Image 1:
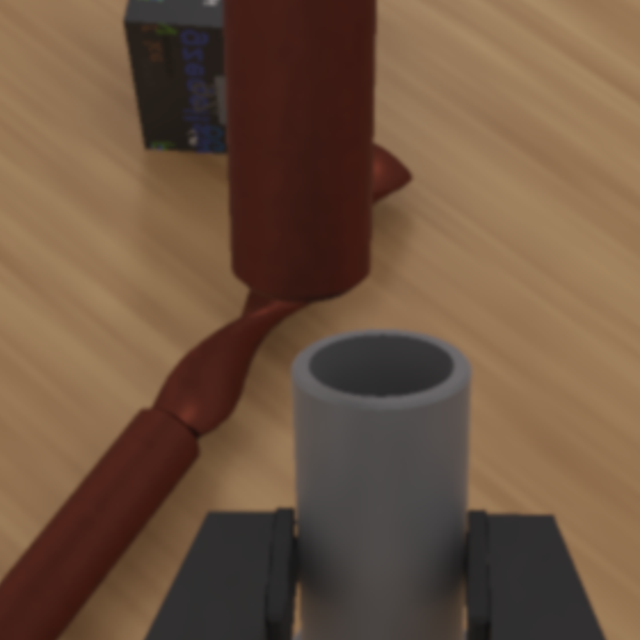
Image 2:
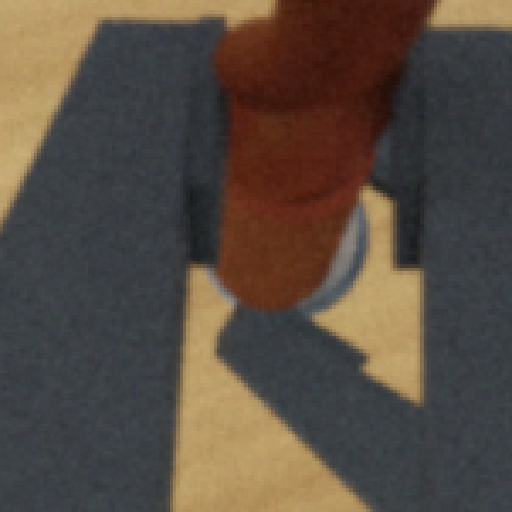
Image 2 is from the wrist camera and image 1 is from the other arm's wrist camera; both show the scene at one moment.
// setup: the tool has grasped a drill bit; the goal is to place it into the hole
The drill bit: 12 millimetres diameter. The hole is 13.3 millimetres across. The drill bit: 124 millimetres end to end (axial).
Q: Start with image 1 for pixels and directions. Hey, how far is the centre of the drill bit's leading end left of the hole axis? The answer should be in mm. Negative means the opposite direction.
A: 7.0

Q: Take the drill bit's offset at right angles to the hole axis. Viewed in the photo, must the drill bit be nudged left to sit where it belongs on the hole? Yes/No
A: No

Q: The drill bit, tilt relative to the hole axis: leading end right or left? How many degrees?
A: 1.4 deg left

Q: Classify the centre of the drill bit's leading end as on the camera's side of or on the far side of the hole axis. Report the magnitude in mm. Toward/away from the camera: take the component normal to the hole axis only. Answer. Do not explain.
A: 3.1 mm to the camera's side

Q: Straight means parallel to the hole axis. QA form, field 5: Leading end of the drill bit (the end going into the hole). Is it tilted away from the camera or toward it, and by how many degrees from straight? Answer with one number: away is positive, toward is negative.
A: 2.7°

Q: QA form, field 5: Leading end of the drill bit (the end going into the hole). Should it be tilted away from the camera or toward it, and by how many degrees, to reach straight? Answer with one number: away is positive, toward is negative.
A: -2.7°

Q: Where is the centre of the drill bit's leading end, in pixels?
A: (301, 278)

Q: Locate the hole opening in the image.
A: (381, 364)

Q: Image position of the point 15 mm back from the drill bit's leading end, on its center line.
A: (300, 108)

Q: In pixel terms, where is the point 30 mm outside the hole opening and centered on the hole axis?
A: (380, 30)

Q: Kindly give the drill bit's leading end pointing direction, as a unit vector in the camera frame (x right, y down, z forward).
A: [-0.04, 0.83, 0.56]

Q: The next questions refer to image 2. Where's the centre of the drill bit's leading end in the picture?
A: (270, 249)

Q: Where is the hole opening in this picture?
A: (278, 187)

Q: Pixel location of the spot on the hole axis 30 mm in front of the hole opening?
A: (271, 129)

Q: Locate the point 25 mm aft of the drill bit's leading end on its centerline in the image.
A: (279, 206)

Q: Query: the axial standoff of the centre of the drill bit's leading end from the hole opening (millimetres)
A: 9.7

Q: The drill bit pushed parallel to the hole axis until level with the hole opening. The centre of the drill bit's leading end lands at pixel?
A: (273, 263)

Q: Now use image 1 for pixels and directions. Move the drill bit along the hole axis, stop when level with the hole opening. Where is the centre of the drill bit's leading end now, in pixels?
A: (304, 380)

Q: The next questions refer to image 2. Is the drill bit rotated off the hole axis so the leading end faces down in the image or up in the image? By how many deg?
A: 0.0 deg
